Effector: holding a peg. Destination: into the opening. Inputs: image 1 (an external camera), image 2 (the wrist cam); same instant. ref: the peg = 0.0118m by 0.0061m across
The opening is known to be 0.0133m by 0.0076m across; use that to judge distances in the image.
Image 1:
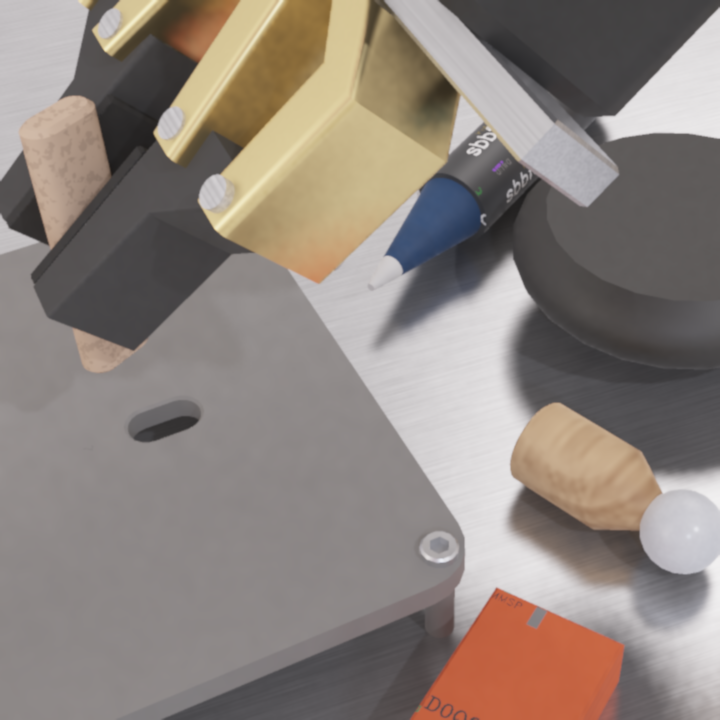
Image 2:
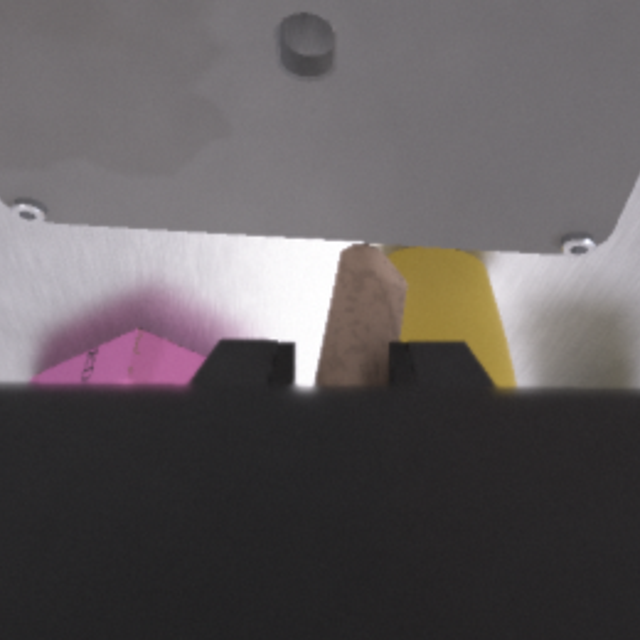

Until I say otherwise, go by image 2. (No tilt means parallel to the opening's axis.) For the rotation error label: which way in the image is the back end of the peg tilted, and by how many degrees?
Left, 6°
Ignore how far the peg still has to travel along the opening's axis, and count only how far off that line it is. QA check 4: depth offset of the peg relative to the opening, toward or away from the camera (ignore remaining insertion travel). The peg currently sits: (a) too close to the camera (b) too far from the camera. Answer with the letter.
b
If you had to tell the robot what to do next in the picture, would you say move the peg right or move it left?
I'd say move it left.
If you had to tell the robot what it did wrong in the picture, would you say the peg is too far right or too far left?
I'd say it's too far right.
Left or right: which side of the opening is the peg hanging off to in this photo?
right
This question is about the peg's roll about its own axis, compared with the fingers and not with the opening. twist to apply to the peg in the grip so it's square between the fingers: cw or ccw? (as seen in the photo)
cw
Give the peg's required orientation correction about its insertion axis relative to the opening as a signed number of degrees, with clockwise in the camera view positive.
27°
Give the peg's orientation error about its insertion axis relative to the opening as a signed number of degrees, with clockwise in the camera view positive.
-27°
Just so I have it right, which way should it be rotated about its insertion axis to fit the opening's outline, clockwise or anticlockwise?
Clockwise
